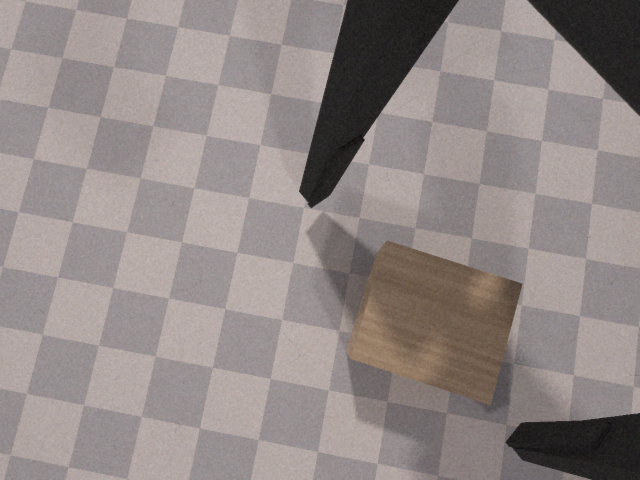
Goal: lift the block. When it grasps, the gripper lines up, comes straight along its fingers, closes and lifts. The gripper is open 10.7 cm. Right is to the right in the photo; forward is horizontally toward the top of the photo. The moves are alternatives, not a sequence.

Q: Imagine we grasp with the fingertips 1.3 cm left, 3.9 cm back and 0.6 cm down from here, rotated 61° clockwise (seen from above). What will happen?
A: A finger hits the block on the way in.

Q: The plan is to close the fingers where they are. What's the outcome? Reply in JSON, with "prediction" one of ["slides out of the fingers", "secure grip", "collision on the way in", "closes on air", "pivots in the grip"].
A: {"prediction": "secure grip"}

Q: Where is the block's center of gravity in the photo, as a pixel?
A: (426, 320)

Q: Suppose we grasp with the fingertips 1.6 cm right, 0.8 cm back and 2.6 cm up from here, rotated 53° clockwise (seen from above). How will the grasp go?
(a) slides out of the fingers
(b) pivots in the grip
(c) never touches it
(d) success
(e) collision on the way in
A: c

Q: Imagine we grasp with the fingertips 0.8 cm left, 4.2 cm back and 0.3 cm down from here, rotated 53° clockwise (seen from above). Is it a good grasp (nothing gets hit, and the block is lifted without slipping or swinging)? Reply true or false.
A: false
